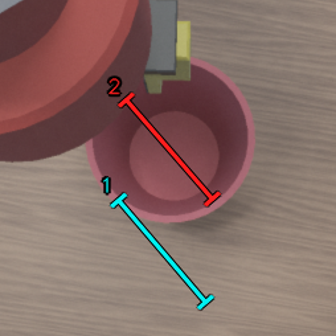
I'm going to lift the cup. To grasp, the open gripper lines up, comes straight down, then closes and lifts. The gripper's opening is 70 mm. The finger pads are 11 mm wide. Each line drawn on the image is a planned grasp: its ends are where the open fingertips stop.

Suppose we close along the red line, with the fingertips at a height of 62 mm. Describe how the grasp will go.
A finger hits the cup on the way in.
